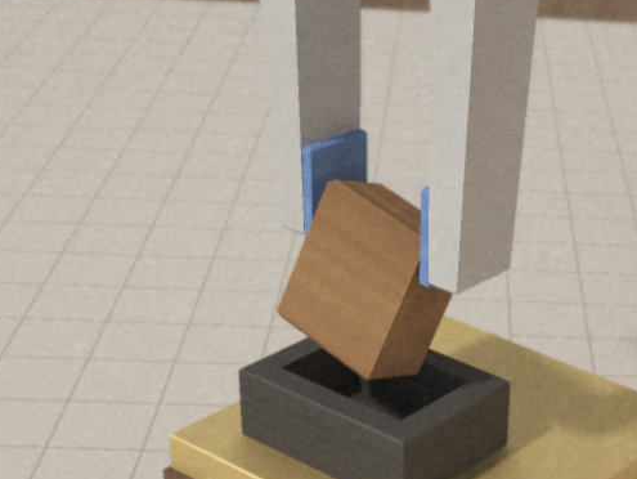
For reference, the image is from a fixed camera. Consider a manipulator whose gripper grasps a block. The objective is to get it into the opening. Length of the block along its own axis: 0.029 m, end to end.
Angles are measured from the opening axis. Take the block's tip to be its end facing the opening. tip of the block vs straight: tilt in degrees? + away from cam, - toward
-6°
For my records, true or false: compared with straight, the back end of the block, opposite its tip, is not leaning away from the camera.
False
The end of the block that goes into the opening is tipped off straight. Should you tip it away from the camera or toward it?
away
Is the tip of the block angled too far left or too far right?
Too far left
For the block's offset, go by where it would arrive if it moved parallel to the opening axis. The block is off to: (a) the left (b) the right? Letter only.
a
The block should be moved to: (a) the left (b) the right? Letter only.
b
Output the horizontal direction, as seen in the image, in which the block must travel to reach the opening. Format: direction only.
right
